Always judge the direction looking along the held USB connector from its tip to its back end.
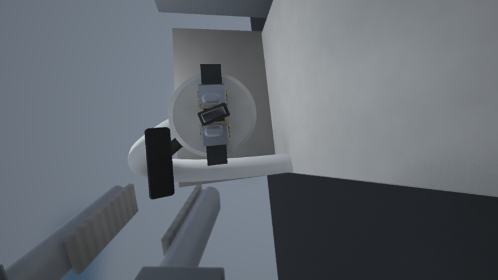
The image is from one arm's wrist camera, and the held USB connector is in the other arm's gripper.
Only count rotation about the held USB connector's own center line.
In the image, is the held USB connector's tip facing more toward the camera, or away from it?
toward
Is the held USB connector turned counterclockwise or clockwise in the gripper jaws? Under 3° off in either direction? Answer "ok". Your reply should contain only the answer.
counterclockwise
